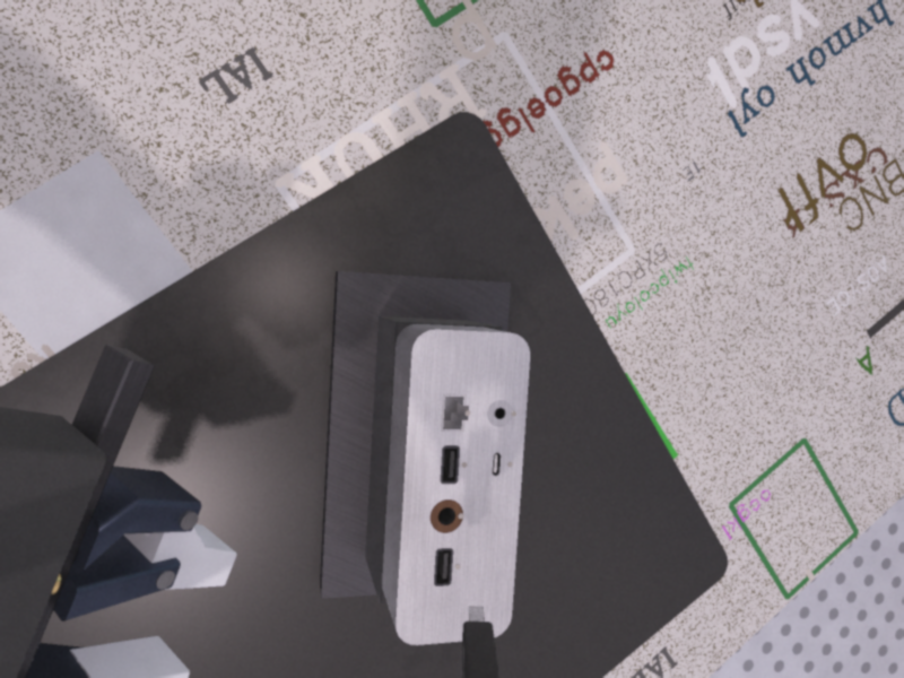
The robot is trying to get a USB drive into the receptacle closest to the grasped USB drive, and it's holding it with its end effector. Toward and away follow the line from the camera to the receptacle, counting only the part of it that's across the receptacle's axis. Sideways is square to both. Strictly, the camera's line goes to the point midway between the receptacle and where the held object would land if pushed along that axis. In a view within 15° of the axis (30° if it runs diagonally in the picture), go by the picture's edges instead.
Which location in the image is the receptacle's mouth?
[443, 567]
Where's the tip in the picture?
[475, 625]
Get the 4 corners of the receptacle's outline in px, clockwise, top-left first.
[437, 550], [451, 550], [449, 583], [435, 584]
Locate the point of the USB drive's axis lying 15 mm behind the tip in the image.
[477, 655]
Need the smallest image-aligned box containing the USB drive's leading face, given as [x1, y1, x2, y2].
[466, 605, 483, 644]
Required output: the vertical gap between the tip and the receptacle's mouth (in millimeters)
45.5
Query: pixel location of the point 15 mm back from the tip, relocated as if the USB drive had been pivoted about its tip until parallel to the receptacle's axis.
[491, 654]
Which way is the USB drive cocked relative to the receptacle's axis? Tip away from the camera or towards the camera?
away
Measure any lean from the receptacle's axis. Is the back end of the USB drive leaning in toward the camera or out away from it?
toward
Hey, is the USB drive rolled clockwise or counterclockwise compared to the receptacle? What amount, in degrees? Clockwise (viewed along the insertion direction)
2.1 degrees counterclockwise
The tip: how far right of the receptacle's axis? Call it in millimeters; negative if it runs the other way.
-0.4
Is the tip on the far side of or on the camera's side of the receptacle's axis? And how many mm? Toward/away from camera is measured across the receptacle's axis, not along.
4.0 mm to the camera's side
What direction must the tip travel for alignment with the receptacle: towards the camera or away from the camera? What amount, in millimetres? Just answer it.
4.0 mm away
